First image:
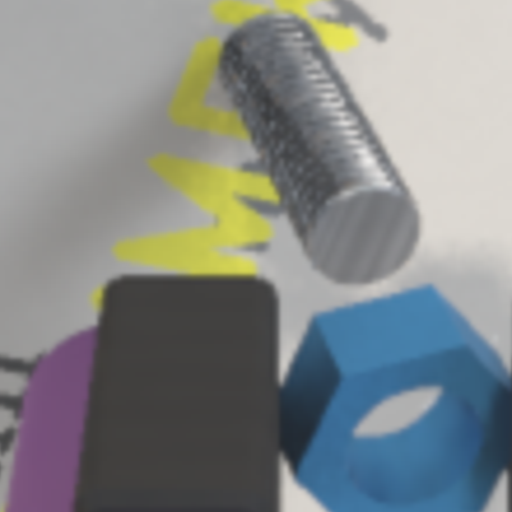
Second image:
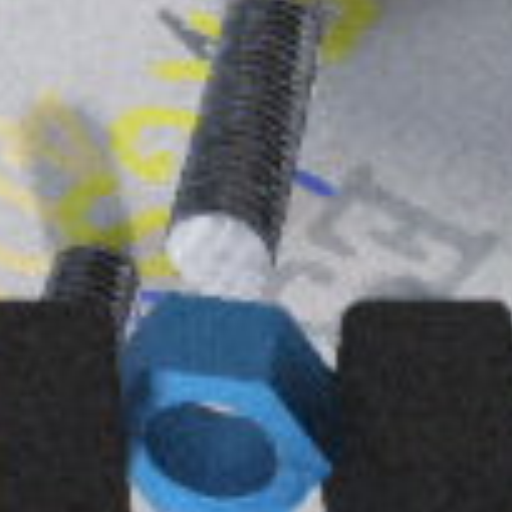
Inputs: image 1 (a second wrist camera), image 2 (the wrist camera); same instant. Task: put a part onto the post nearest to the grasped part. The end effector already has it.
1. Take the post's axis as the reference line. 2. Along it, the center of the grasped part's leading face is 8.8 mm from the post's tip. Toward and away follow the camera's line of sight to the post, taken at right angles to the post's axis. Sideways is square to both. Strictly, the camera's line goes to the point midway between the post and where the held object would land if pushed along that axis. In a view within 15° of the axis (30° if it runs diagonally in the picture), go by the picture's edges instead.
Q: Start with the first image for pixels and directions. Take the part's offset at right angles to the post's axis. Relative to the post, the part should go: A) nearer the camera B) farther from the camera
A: A
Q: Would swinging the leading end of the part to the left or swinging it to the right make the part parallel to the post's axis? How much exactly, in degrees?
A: 0 deg
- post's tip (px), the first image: (365, 237)
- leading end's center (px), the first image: (381, 380)
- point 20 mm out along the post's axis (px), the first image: (502, 493)
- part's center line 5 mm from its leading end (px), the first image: (414, 446)
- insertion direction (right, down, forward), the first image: [-0.27, -0.46, 0.85]
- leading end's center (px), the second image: (228, 366)
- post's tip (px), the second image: (218, 255)
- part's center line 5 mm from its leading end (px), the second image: (210, 449)
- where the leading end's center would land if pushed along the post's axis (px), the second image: (257, 237)
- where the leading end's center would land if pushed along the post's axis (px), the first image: (329, 275)
